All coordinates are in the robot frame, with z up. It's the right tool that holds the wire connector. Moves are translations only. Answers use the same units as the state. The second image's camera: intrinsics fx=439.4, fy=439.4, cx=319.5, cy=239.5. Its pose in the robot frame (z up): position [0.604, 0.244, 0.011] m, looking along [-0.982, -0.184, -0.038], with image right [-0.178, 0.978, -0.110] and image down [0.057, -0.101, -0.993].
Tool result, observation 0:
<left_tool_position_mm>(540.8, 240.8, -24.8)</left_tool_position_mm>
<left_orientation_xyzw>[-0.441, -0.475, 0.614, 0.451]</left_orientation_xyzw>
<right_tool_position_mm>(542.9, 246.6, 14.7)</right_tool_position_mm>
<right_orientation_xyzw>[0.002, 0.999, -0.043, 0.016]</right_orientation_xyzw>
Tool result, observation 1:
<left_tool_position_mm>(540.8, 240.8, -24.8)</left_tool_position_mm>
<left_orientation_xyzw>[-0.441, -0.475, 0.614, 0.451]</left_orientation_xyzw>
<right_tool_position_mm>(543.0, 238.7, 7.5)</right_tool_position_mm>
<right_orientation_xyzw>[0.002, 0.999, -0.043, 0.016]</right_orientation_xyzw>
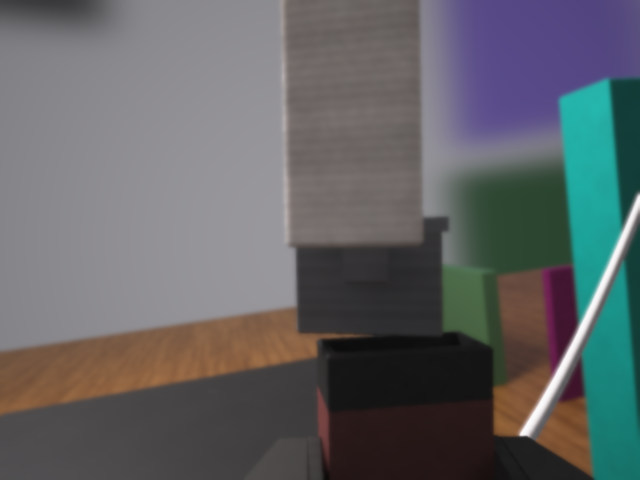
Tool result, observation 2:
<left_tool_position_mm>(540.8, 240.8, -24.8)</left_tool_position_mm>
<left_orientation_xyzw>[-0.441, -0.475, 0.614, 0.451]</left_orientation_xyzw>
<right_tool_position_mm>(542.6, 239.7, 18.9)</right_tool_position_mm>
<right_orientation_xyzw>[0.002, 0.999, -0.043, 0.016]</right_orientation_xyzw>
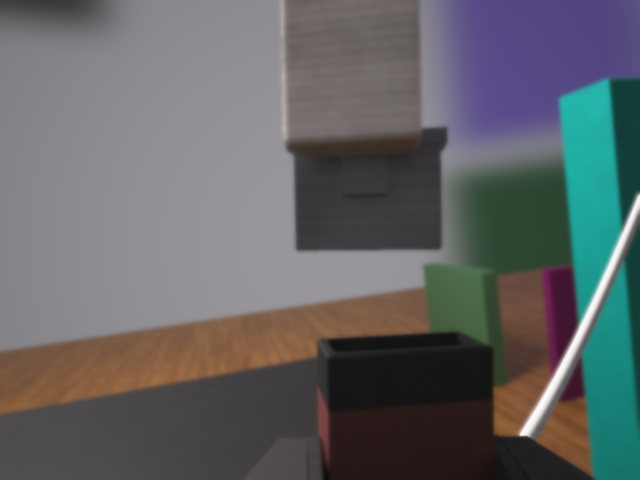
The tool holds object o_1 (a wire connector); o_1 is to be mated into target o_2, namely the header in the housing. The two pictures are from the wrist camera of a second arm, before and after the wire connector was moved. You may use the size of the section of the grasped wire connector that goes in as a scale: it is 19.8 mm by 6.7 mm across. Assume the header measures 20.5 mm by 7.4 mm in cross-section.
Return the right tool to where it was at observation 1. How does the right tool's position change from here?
(0.4, -1.0, -11.4)
